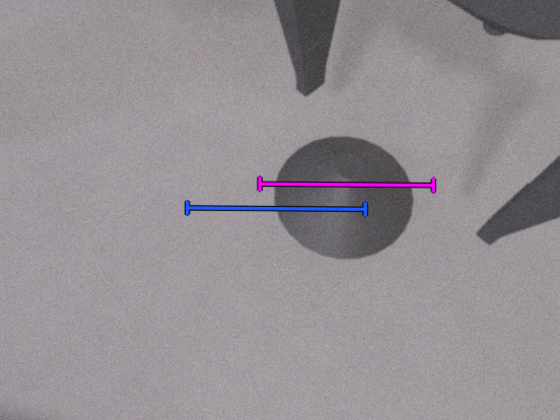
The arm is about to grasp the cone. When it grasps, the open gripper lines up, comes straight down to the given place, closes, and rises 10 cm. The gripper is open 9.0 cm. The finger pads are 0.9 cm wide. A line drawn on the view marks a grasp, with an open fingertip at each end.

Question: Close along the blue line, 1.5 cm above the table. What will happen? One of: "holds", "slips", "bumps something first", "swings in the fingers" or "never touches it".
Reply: bumps something first
